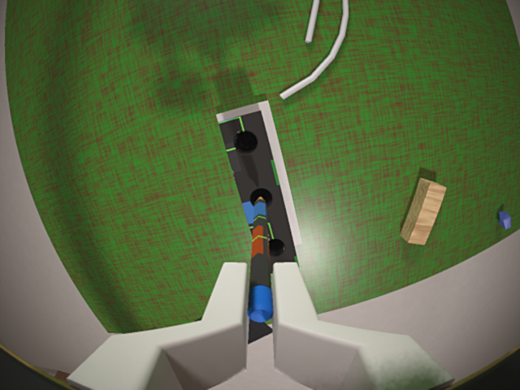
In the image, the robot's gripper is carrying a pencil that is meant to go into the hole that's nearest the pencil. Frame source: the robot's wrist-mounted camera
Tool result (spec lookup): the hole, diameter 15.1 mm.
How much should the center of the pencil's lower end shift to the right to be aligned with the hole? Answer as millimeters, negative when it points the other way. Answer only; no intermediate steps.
0.5
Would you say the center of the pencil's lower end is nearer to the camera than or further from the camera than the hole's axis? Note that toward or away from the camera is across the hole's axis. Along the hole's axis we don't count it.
nearer
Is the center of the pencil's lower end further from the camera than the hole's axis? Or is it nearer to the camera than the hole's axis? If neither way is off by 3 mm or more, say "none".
nearer
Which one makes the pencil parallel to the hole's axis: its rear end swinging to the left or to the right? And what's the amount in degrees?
0.0°
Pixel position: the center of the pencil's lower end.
(260, 197)
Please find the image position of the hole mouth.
(261, 199)
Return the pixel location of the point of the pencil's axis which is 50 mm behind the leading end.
(260, 232)
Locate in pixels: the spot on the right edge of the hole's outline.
(272, 199)
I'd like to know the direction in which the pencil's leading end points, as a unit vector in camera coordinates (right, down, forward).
[0.00, -0.31, 0.95]
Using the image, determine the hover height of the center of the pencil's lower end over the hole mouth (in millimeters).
6.7 mm
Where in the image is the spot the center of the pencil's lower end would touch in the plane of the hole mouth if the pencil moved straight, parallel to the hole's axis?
(260, 193)
